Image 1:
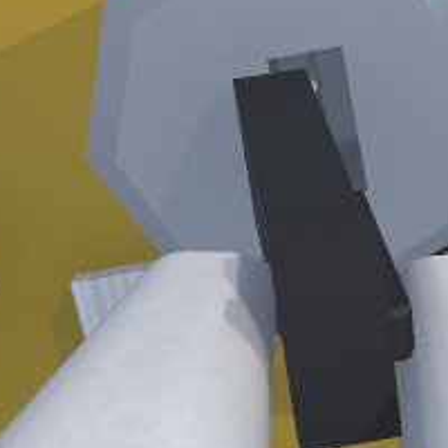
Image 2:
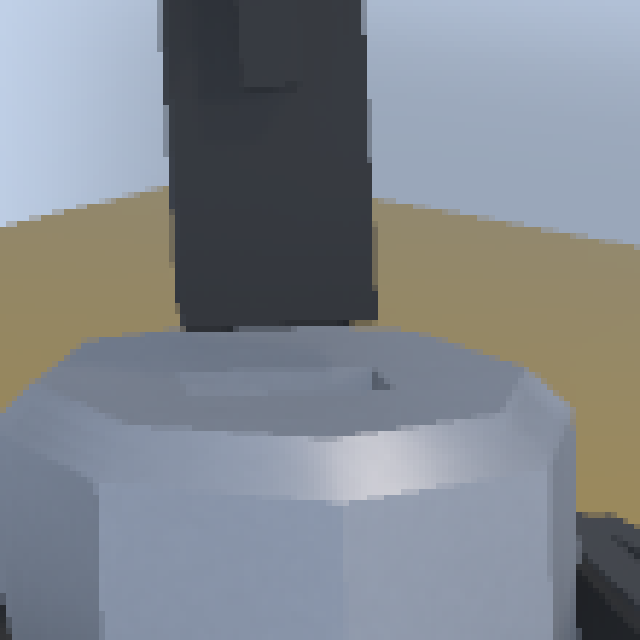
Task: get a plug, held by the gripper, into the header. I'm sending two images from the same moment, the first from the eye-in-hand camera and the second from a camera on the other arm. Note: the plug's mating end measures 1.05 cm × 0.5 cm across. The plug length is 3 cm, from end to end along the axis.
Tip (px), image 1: (278, 145)
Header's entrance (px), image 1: (318, 126)
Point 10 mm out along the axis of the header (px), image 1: (321, 175)
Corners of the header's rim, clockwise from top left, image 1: (266, 59), (341, 45), (367, 190), (297, 203)
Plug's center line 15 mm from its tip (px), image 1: (304, 231)
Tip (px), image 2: (274, 314)
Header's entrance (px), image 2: (282, 381)
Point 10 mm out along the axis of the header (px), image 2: (278, 195)
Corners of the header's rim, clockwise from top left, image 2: (175, 372), (372, 366), (394, 390), (189, 396)
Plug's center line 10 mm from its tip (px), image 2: (265, 136)
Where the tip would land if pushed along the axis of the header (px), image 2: (276, 368)
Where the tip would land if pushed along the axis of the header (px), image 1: (279, 131)
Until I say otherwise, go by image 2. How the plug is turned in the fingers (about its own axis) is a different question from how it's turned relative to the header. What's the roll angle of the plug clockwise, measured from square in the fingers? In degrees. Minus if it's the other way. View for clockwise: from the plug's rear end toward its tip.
-7
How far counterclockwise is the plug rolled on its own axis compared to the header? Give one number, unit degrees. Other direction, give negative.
-4
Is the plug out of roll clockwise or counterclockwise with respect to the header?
Clockwise
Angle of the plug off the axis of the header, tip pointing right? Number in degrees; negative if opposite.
+1
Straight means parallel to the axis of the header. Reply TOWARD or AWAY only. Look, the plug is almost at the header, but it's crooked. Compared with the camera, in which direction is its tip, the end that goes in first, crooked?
AWAY
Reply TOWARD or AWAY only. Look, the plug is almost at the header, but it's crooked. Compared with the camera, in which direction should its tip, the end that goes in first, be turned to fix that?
TOWARD
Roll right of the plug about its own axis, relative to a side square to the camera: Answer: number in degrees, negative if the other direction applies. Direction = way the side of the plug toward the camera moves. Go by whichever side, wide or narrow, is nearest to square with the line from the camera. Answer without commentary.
+6
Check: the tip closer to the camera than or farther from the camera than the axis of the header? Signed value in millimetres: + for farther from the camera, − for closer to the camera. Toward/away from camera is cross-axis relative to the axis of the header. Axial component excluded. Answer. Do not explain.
+3
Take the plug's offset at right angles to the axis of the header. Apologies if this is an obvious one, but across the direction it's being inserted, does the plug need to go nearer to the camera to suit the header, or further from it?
nearer
